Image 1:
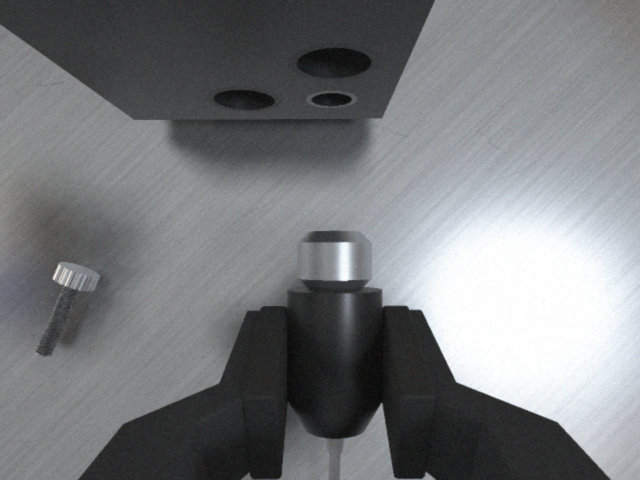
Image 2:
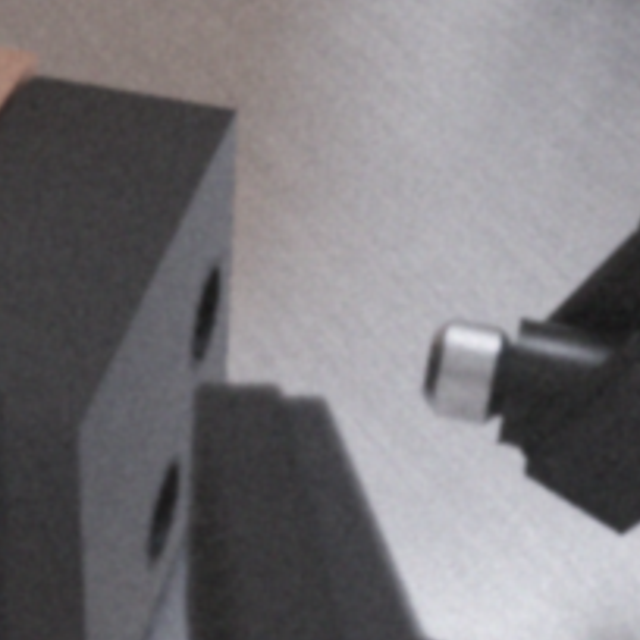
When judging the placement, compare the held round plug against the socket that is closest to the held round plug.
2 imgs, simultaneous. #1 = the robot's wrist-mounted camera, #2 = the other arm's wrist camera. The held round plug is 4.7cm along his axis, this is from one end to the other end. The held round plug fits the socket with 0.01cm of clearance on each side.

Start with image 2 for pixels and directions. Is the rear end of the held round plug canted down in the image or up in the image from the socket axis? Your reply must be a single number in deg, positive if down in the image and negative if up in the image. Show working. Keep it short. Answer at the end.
Leading end at (428, 362)
20 mm back along its center line: (543, 387)
If it were straight, that would be at (543, 387)
The difference has a component of 0.4 px down in the image
At about 5.68 px/mm, that's 0.4 / 5.68 = 0.1 mm
Its rear end leans asin(0.1 / 20) = 0° that way
=> 0
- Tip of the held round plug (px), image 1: (334, 231)
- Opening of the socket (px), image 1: (333, 64)
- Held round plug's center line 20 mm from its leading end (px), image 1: (334, 314)
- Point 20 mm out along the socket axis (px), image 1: (334, 144)
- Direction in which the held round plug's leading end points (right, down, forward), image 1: [0.00, -1.00, 0.03]
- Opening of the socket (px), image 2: (206, 314)
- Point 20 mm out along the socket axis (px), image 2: (311, 337)
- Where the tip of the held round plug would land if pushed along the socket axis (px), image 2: (206, 314)
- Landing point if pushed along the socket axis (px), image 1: (333, 64)
